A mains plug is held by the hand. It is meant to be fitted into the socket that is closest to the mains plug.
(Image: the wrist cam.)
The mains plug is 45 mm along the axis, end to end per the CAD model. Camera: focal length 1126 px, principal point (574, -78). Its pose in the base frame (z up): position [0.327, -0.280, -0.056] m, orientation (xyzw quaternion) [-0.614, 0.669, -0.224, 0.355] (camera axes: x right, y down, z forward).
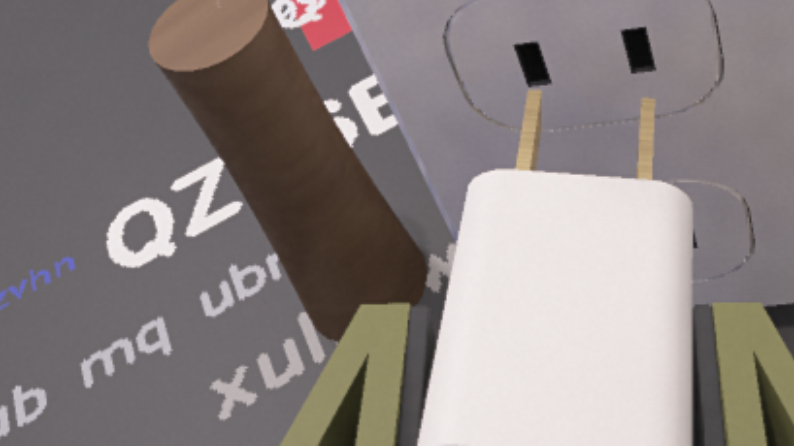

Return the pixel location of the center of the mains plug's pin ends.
(591, 110)
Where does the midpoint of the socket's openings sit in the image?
(585, 57)
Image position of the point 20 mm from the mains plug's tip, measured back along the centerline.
(576, 262)
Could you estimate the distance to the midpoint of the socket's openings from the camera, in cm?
13.4 cm
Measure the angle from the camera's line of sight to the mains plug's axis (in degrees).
49
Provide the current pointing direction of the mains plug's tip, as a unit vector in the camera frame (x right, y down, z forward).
[0.09, -0.63, 0.78]
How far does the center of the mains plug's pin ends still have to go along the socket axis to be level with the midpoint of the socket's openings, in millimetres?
7.4 mm
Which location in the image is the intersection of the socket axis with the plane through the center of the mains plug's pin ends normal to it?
(585, 106)
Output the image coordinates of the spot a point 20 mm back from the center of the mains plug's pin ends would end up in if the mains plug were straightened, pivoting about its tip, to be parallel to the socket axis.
(592, 267)
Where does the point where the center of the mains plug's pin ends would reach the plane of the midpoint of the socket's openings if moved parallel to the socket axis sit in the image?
(590, 61)
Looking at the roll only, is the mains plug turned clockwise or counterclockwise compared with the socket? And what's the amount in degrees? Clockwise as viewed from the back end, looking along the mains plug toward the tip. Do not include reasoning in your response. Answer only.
12° clockwise
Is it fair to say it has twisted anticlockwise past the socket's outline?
No
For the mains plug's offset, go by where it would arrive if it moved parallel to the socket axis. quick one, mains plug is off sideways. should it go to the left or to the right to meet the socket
to the left
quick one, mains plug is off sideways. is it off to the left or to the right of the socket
to the right
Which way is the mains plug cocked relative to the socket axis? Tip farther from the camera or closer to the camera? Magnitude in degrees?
3° farther
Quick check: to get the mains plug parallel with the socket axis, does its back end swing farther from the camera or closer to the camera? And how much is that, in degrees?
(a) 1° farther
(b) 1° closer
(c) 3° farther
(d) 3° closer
c
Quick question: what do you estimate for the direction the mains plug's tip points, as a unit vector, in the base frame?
[1.00, -0.07, -0.06]
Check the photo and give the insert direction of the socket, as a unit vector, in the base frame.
[1.00, 0.00, 0.00]
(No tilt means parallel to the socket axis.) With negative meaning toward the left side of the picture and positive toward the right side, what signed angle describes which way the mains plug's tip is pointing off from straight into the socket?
+5°
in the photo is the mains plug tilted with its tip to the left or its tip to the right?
right
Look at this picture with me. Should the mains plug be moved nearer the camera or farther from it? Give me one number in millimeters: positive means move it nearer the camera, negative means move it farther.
+0.7 mm
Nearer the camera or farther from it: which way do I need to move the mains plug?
Nearer the camera.
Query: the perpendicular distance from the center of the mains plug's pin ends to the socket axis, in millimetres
0.9
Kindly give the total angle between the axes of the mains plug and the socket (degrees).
5
